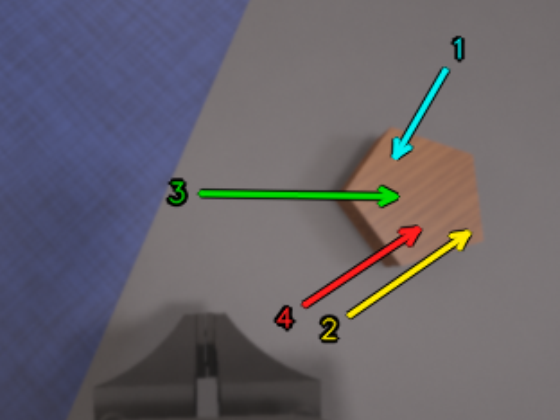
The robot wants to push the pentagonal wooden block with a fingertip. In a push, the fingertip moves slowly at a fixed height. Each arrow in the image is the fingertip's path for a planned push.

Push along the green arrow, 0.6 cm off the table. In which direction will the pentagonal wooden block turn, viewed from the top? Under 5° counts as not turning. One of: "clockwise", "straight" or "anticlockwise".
straight
